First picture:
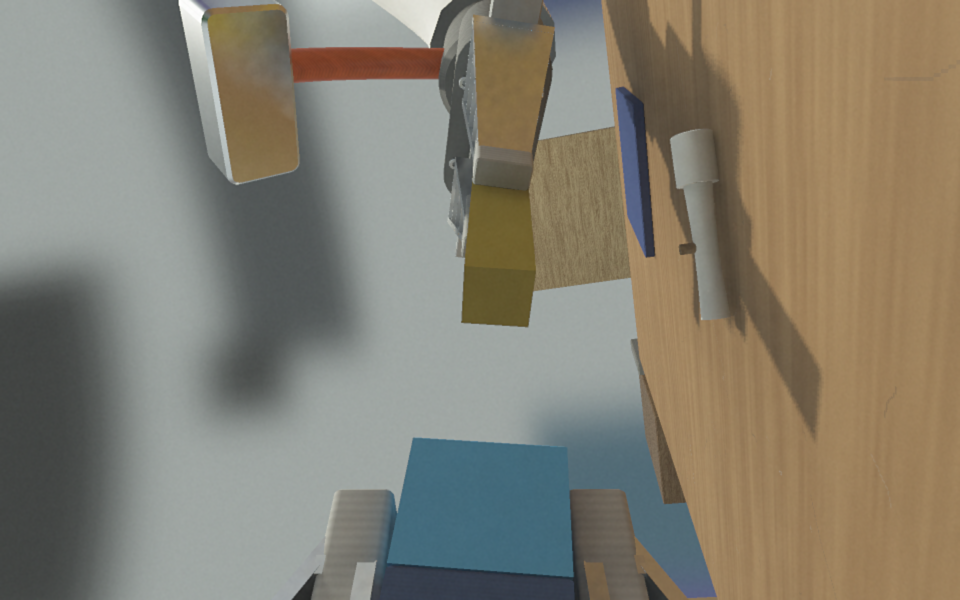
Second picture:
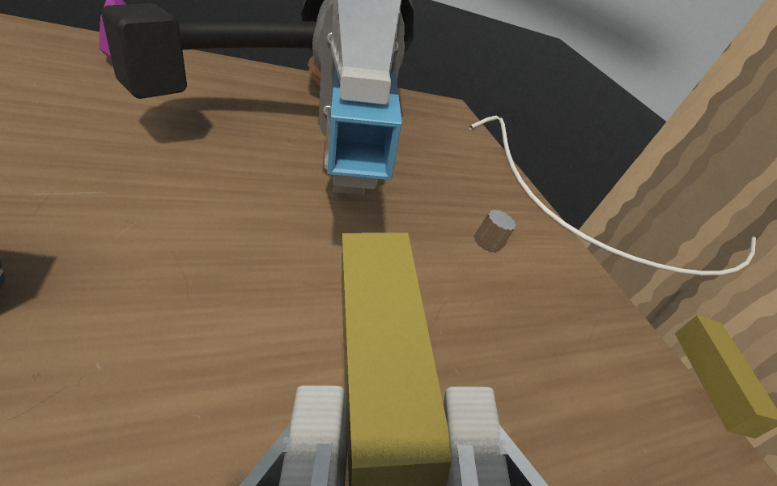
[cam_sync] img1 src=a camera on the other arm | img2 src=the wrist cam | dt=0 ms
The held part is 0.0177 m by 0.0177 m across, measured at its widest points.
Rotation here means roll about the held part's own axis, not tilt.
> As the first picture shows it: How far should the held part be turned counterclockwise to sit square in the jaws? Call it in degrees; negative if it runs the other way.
-5
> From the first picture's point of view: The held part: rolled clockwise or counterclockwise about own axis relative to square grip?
Counterclockwise
